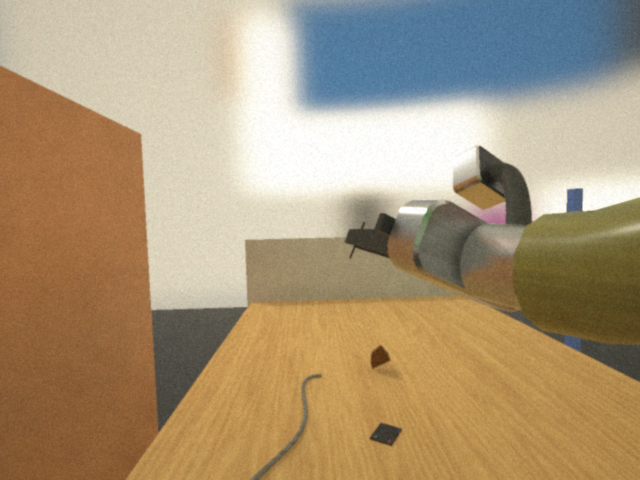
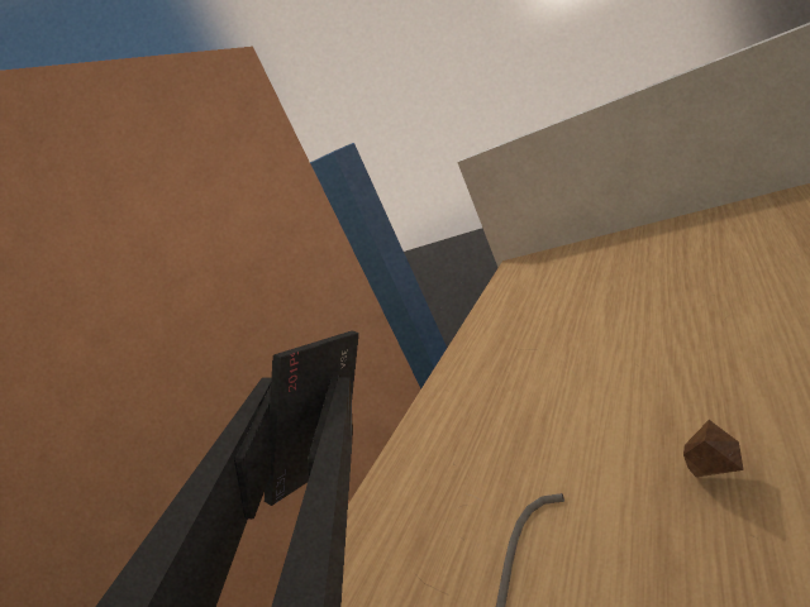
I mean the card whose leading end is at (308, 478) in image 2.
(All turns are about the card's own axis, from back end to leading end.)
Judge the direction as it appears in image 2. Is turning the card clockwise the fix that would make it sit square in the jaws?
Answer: no
